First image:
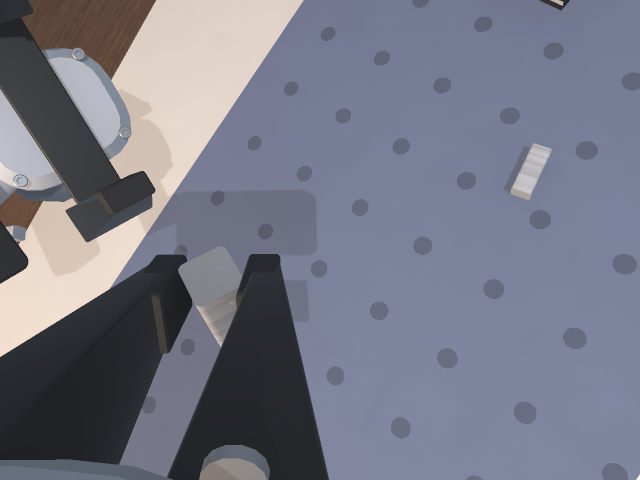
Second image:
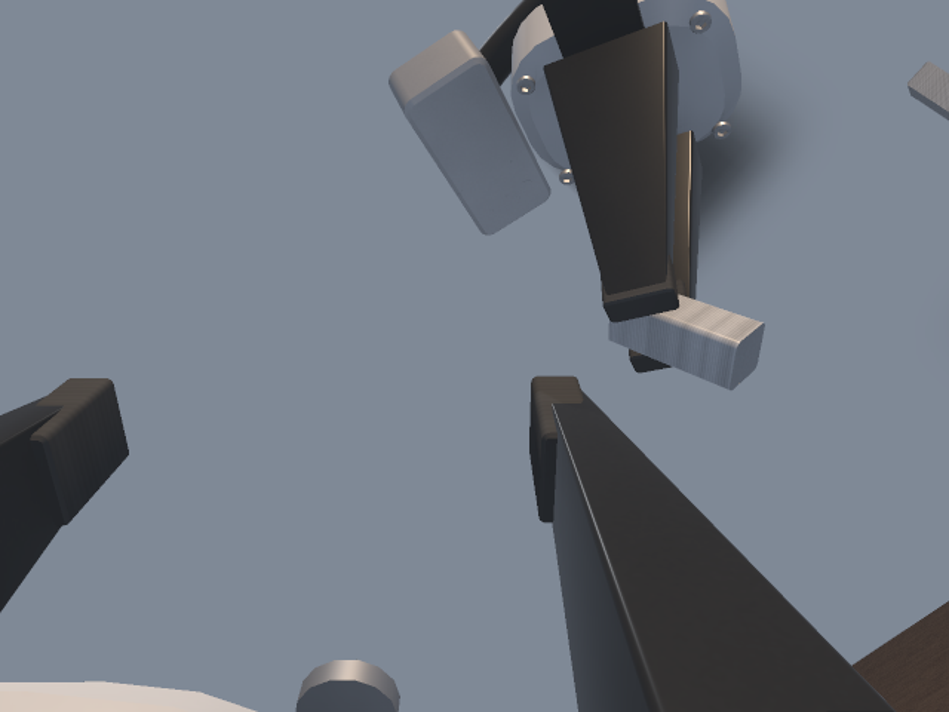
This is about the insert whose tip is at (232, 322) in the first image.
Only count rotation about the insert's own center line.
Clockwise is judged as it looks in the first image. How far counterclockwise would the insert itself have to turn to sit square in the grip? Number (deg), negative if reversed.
-30.8

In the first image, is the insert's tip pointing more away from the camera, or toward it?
away

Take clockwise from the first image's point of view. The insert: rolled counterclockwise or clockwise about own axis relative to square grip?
counterclockwise

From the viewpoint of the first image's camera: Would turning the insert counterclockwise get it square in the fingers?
no
